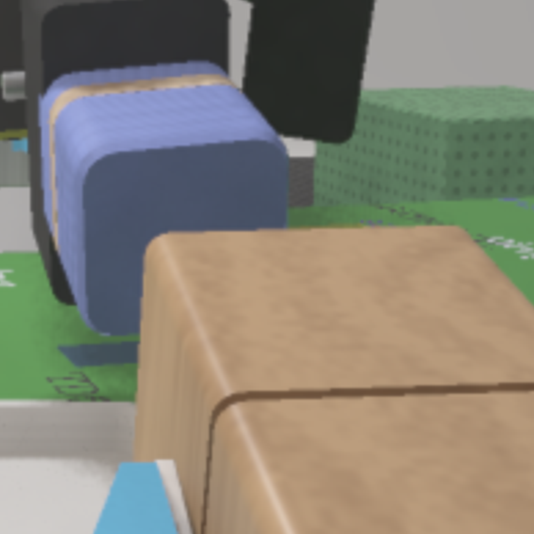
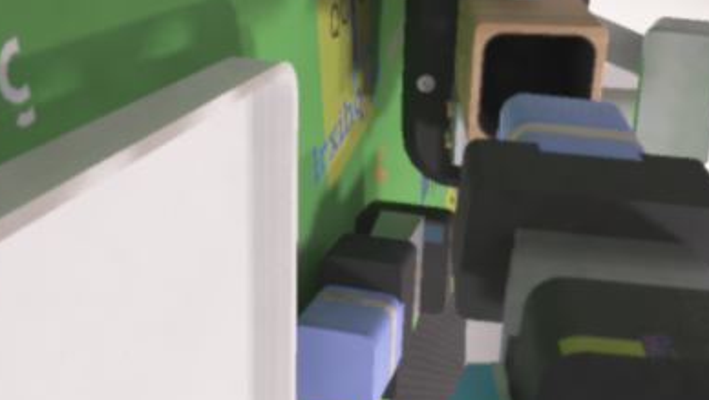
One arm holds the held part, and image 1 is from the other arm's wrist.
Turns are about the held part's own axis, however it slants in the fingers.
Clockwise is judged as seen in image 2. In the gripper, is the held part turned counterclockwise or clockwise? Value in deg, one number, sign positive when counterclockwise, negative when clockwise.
-4
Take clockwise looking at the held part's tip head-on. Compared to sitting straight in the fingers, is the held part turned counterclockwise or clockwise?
Counterclockwise
